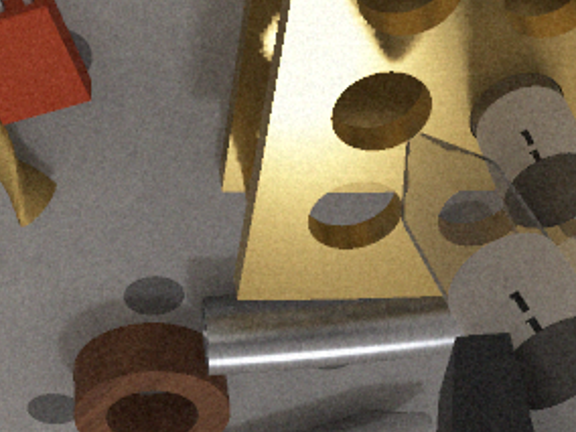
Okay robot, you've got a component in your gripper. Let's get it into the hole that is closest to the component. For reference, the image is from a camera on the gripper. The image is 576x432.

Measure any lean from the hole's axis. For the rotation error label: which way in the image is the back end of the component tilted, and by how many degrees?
Right, 9°
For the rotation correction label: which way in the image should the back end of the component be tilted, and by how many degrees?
Left, 9°
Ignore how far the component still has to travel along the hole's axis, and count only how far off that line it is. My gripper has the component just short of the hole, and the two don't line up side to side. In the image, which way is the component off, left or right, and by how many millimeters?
Right, 3.5 mm
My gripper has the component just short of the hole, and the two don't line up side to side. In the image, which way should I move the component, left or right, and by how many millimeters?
Left, 3.5 mm
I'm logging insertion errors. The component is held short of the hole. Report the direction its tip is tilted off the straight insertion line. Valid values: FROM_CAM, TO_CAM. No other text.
FROM_CAM
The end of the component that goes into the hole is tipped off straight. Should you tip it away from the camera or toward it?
toward
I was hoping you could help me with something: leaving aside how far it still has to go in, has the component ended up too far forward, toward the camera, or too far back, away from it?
forward
